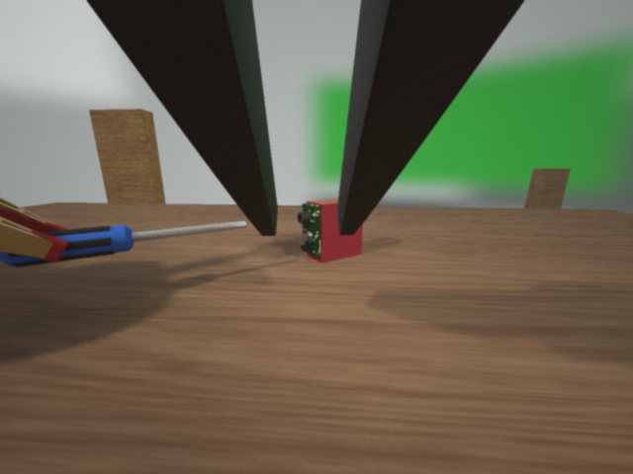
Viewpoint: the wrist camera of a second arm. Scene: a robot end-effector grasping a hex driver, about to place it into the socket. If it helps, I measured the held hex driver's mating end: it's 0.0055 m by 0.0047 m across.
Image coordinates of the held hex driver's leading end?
(245, 224)
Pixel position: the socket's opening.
(299, 218)
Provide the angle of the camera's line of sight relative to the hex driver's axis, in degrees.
72°
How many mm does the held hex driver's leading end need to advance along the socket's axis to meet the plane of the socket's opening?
46.4 mm
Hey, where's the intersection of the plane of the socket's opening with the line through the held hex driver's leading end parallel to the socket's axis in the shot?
(299, 218)
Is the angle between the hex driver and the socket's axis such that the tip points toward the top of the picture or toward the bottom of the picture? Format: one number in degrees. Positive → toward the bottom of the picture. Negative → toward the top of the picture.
0
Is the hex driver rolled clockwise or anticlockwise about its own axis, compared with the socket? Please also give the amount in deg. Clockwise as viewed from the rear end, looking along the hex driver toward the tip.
Hard to tell from this view: probably between 18° clockwise and 45° anticlockwise. A closer look or another angle would help.
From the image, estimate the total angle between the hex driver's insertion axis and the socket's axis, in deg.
0°
